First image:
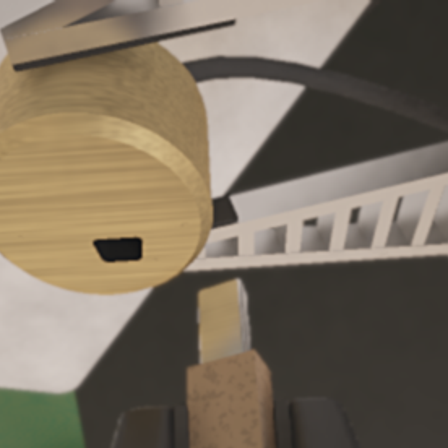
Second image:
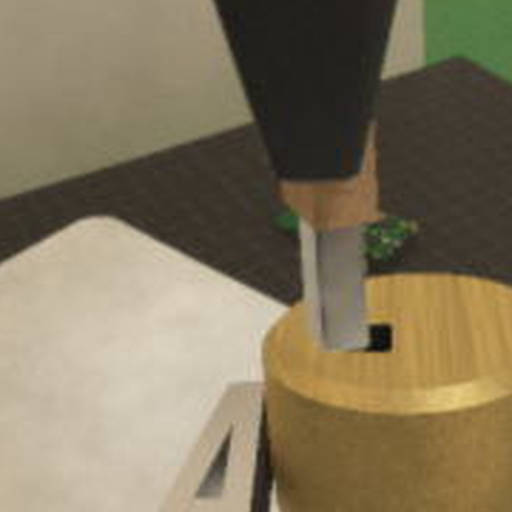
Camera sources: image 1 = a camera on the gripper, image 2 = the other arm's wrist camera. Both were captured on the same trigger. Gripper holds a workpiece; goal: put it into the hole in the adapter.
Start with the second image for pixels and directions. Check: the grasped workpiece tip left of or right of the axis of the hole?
left
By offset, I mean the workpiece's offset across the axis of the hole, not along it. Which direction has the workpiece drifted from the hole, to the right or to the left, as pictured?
It has drifted to the left.
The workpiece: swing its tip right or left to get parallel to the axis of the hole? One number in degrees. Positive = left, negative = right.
0
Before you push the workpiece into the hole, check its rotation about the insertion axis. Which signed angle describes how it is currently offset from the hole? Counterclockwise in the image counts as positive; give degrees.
+22°
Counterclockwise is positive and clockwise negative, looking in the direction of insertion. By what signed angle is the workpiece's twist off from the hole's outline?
+22°
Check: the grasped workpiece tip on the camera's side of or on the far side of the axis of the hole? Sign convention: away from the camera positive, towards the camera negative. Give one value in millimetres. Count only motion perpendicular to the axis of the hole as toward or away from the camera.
-15.2
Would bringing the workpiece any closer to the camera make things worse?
Yes
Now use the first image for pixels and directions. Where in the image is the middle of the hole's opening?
(119, 250)
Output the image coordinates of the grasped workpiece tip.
(224, 293)
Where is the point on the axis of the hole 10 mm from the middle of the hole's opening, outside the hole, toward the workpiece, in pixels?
(116, 303)
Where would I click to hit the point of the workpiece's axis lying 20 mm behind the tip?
(231, 414)
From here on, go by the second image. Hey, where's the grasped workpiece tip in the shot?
(336, 337)
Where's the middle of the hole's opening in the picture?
(368, 338)
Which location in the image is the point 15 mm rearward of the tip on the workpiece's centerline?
(327, 190)
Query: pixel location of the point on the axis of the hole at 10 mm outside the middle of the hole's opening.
(363, 255)
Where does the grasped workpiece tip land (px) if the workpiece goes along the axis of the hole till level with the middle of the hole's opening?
(341, 405)
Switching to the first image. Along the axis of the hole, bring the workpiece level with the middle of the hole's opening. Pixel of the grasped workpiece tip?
(222, 254)
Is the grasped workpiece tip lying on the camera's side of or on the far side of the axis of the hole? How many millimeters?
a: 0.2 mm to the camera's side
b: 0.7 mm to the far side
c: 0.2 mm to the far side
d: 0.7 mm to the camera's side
b
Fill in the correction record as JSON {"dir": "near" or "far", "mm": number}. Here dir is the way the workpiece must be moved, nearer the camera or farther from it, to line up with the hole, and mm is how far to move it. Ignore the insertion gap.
{"dir": "near", "mm": 0.7}
